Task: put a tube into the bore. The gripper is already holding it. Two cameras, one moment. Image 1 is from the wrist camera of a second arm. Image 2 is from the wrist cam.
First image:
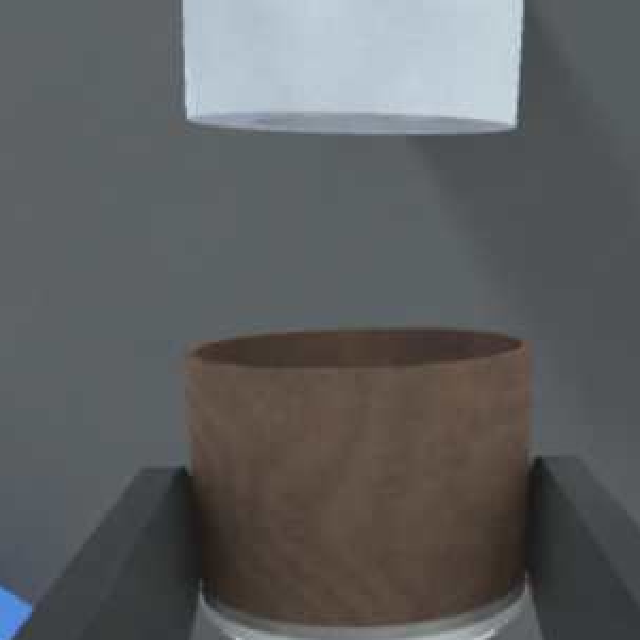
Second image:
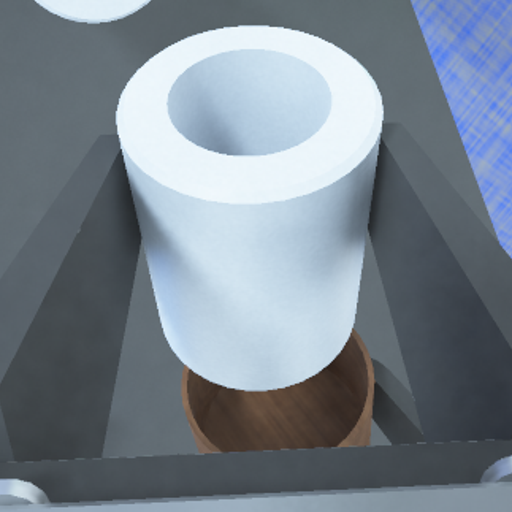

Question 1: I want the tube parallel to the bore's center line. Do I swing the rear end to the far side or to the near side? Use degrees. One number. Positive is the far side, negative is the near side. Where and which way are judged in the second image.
1
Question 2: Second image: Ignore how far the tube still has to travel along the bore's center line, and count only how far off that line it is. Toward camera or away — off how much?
3.2 mm away from the camera.
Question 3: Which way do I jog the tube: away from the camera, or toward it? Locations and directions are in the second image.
toward
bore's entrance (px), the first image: (357, 345)
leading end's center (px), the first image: (351, 124)
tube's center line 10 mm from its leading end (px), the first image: (353, 27)
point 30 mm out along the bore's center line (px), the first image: (349, 68)
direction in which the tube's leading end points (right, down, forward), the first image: [-0.02, 0.95, 0.32]
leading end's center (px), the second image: (257, 299)
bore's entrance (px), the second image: (276, 376)
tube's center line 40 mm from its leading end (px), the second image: (251, 148)
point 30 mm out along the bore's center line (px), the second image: (266, 296)
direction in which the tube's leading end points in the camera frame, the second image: [0.02, 0.69, 0.73]
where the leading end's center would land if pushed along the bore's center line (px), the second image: (267, 364)
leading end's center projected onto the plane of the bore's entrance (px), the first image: (357, 341)
